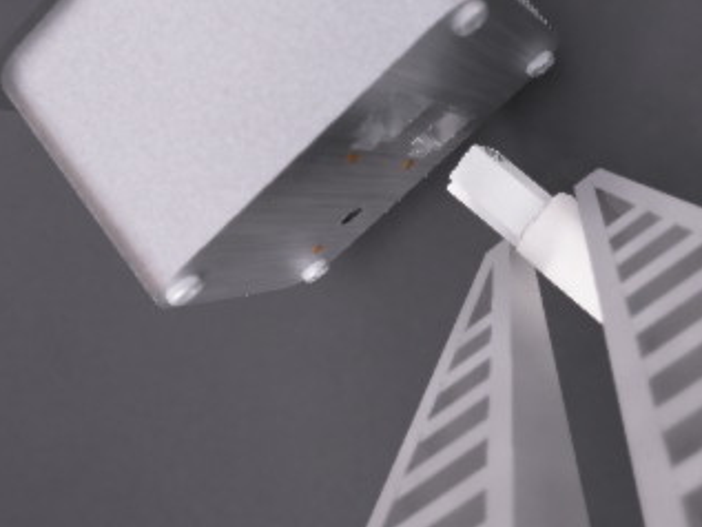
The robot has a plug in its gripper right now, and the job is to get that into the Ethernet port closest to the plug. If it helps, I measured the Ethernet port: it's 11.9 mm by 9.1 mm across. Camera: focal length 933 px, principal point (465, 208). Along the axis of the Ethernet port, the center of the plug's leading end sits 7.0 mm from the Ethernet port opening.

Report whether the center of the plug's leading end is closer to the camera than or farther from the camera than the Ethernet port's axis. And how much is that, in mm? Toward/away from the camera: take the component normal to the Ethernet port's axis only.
0.0 mm
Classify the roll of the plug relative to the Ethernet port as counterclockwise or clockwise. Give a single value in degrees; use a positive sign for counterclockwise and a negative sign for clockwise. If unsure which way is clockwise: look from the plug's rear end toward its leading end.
0
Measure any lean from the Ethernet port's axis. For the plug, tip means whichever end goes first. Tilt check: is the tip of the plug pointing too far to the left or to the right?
left
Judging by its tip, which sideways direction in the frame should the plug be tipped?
Right
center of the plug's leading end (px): (471, 161)
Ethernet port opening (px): (444, 129)
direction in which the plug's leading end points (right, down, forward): [-0.74, -0.63, 0.22]
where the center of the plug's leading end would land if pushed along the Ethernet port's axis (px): (444, 129)
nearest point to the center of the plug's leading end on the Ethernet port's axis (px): (471, 161)
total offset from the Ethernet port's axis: 0.0 mm
